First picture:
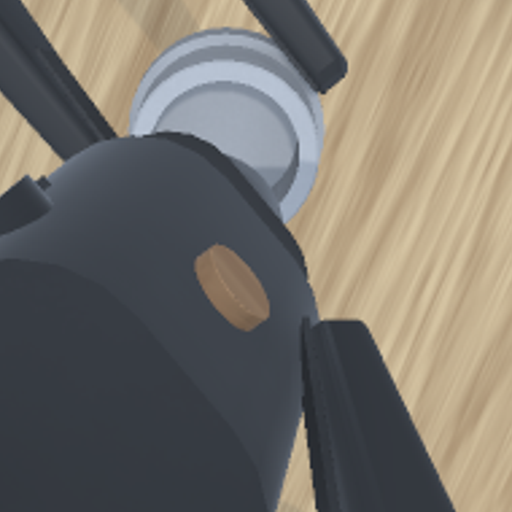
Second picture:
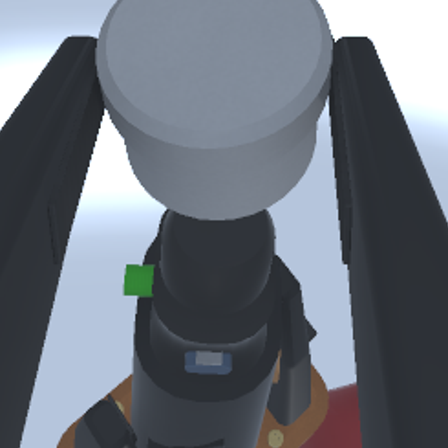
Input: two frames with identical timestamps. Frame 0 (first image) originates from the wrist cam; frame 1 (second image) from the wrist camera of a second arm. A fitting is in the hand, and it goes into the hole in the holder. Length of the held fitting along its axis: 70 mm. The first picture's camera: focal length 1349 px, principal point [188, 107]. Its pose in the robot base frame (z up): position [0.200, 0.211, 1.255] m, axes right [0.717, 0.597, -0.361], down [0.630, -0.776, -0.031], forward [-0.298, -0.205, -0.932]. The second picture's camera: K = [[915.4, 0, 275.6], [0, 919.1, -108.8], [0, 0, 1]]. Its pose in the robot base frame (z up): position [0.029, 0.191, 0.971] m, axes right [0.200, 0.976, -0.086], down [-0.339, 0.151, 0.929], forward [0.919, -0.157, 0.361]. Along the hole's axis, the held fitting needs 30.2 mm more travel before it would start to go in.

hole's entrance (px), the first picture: [223, 154]
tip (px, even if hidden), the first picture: [210, 217]
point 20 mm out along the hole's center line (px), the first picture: [220, 190]
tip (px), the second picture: [220, 222]
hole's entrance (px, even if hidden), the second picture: [221, 130]
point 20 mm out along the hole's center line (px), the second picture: [226, 194]
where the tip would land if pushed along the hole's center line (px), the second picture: [212, 131]
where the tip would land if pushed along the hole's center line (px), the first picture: [216, 159]
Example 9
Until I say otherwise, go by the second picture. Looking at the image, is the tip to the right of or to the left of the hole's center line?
left
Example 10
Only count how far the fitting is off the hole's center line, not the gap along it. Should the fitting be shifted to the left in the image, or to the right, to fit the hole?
It should be shifted to the right.
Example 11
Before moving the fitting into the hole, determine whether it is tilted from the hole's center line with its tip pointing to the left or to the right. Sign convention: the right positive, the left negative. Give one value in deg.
7
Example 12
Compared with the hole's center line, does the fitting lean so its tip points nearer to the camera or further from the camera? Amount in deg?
further, 5 degrees
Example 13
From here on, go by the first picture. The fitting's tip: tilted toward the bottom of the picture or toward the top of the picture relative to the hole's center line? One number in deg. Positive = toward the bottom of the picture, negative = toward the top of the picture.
0
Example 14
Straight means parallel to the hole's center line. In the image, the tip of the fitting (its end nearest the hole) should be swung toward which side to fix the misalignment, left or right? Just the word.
left
